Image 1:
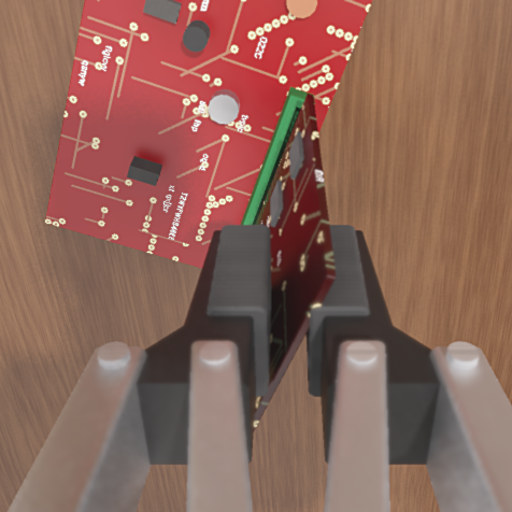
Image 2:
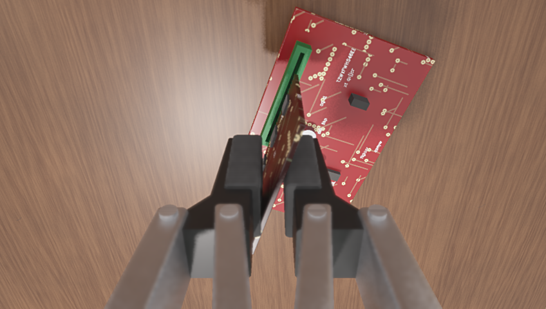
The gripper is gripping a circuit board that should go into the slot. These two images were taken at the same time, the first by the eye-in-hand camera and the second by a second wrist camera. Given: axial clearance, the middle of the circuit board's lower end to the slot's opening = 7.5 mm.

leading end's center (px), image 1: x=279, y=171
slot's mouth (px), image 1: x=270, y=184
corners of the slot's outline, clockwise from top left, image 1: x=296, y=106, x=303, y=109, x=248, y=252, x=242, y=251
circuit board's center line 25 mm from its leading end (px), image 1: x=281, y=231
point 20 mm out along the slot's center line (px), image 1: x=268, y=220
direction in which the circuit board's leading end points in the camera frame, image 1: [-0.03, -0.65, 0.76]
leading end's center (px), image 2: x=278, y=122
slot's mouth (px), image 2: x=283, y=100
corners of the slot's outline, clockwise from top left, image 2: x=300, y=52, x=304, y=53, x=268, y=142, x=265, y=141
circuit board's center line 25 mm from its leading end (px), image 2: x=277, y=143
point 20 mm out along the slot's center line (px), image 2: x=284, y=120
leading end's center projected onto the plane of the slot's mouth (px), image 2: x=278, y=115
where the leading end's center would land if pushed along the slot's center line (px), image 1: x=279, y=159

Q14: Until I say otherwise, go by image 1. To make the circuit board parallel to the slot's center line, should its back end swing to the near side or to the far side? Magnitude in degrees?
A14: 8.4° to the near side

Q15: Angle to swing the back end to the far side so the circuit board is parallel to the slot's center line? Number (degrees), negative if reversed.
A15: -8.4

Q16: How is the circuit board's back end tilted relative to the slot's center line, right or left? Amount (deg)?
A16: 2.0° right

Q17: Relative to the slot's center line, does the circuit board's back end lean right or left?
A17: right

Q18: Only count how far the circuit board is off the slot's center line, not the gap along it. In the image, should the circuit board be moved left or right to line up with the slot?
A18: Left

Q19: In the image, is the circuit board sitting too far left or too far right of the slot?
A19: Right

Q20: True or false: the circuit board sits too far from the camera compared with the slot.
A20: False

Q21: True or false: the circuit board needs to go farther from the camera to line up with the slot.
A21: True

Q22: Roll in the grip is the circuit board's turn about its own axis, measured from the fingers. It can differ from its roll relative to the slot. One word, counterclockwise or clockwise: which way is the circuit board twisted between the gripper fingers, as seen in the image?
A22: clockwise

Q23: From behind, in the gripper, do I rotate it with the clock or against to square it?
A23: against
